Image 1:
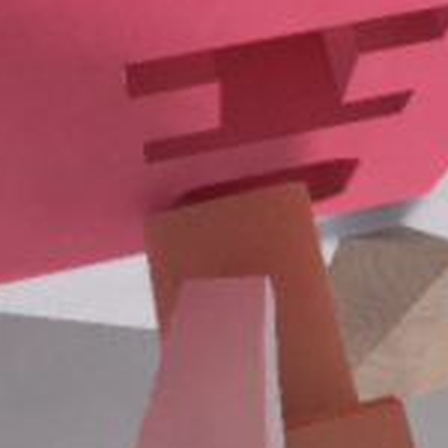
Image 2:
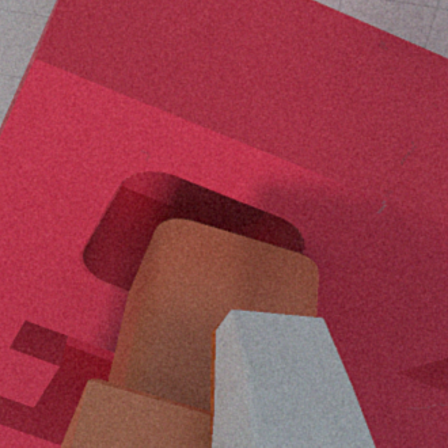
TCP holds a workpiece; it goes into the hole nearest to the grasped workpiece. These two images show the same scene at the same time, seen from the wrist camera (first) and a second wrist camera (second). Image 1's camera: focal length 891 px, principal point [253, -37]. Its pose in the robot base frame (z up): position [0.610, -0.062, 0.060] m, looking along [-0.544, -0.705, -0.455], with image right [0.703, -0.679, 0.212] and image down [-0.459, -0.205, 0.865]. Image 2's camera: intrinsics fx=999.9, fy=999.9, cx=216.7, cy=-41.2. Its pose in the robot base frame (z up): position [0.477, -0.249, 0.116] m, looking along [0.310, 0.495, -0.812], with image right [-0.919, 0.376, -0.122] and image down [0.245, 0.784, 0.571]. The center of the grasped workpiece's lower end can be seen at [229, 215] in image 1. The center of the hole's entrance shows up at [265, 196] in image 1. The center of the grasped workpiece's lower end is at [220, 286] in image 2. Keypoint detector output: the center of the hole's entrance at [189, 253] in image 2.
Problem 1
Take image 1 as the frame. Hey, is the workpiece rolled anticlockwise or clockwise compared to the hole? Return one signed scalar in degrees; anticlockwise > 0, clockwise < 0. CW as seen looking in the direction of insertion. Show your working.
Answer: Across its tip, its midline runs from [151, 234] to [307, 196]
Matched to the hole, that would run from [150, 232] to [307, 198]
So it's rolled about 7° anticlockwise
Answer: 7
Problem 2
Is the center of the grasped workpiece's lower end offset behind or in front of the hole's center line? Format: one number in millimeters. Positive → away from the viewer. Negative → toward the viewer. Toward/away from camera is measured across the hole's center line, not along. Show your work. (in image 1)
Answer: Image 1: tip at [229, 215], hole at [265, 196]
Image 2: tip at [220, 286], hole at [189, 253]
Let g be the gap along the axis, d the offset away from image 1's camera, and s the offset to the right in image 1
s ≈ -5.3 mm
In image 1 it looks 1.4 mm out along the axis: 0.98 g + 0.22 d = 1.4
In image 2 it looks 3.4 mm out along the axis: 0.79 g - 0.6 d - 0.13 s = 3.4
Solving: g = 1.9 mm, d = -2.0 mm
Answer: -2.0
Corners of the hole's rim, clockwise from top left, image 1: [173, 192], [364, 153], [340, 199], [180, 233]
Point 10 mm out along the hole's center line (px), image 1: [282, 270]
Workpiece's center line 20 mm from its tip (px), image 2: [199, 433]
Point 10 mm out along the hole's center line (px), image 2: [177, 320]
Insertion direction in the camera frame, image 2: [0.12, -0.57, 0.81]
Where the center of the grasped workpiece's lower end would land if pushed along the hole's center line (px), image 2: [221, 274]
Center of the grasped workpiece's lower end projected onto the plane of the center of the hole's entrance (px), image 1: [226, 201]
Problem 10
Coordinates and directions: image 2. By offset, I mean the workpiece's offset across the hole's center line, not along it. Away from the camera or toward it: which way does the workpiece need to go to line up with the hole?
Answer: toward
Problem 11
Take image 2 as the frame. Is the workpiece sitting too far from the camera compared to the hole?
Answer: Yes
